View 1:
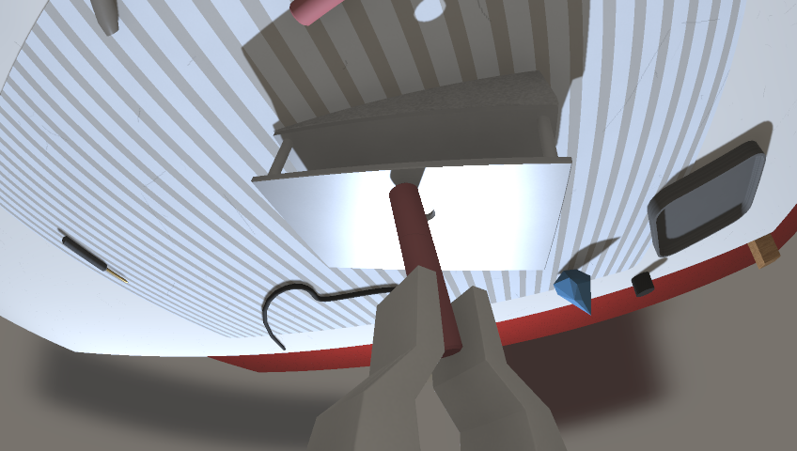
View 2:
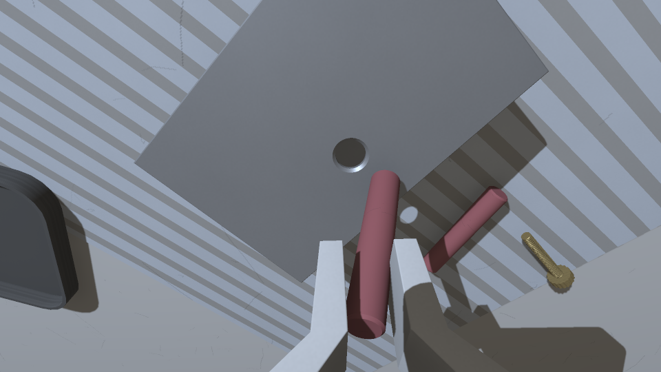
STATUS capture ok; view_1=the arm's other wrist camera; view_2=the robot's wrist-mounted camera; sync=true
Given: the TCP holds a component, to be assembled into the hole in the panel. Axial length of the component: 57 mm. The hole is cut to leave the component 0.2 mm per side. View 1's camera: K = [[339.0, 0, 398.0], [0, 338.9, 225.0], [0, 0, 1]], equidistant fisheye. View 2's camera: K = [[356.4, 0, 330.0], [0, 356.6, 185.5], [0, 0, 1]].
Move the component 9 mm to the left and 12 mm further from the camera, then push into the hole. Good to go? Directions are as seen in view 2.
Not yet. That move goes the wrong way. Tilt the component's rear end 17° to the right and 9° nearer to the camera, pivoting on its tip. Move the component 9 mm to the left and 12 mm nearer to the camera. Then slide it straight in.
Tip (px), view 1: [403, 191]
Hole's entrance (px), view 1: [418, 212]
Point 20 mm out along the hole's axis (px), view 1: [412, 258]
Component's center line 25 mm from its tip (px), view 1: [418, 252]
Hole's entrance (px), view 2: [350, 155]
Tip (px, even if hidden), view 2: [385, 180]
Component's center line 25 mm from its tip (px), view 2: [378, 230]
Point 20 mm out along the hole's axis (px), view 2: [355, 179]
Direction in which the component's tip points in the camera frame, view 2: [0.21, -0.62, 0.75]
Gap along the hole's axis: 2 mm
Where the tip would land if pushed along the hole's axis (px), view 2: [384, 178]
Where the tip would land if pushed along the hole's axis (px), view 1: [403, 188]
